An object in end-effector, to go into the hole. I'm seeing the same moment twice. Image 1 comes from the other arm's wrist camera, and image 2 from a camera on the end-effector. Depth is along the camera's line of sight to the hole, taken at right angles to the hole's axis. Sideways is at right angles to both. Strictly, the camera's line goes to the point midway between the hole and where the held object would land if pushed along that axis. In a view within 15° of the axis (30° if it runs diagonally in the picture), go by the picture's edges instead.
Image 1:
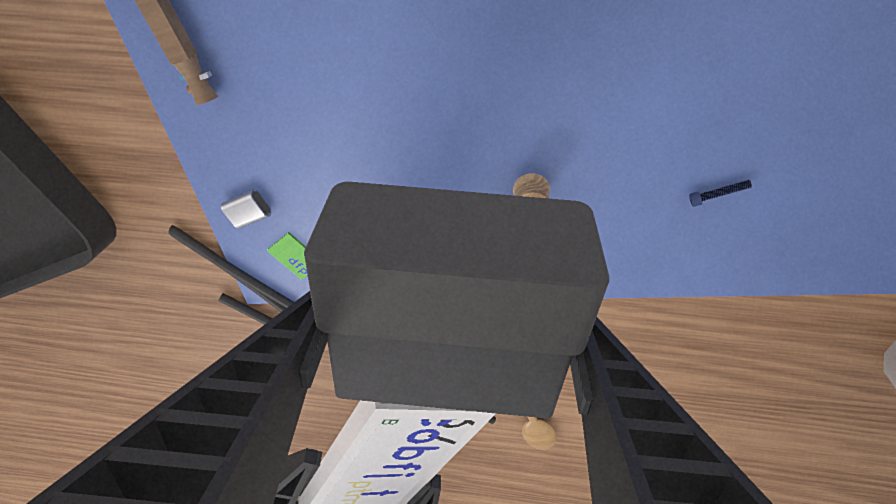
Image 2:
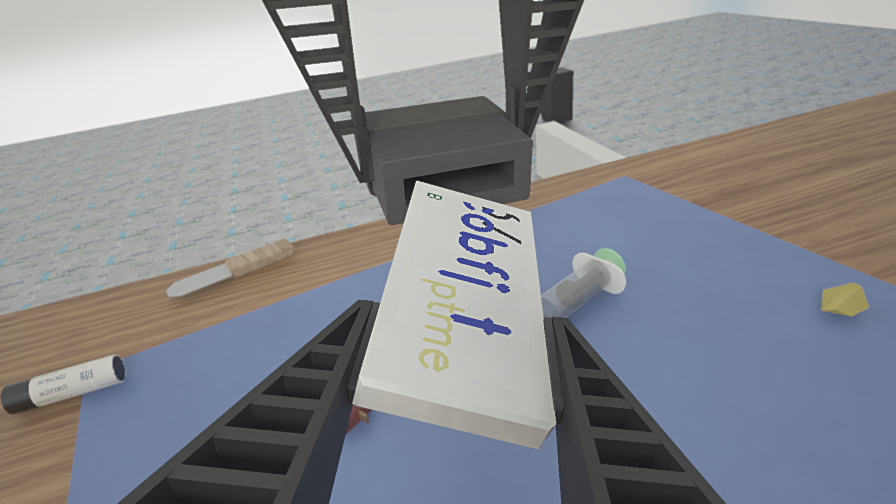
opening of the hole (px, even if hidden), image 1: (446, 369)
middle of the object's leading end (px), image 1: (438, 395)
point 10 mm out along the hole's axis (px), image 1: (444, 396)
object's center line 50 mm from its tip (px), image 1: (367, 482)
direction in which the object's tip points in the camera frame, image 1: [0.42, -0.68, -0.60]
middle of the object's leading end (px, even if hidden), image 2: (470, 205)
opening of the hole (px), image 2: (460, 182)
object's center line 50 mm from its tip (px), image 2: (459, 336)
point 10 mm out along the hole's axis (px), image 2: (472, 198)
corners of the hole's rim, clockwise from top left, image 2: (403, 178), (514, 159), (513, 186), (405, 205)
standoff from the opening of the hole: 11.7 mm
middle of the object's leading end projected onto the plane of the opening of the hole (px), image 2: (456, 187)
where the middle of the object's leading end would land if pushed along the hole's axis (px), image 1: (441, 364)

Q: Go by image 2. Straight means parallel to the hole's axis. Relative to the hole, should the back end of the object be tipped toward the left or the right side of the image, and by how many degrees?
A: Toward the right side, 18 degrees

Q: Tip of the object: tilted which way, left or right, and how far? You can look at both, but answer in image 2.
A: 18° to the right

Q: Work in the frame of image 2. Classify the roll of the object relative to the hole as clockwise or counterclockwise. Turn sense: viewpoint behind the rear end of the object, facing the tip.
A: clockwise

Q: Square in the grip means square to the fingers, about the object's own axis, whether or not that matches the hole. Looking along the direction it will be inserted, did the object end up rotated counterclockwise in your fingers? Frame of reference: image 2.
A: No

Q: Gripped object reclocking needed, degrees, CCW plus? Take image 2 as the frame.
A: +12°

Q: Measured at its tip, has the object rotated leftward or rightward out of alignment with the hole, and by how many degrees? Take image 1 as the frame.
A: Rightward, 22°

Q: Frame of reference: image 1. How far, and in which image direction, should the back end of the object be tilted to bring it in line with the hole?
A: 22° to the right
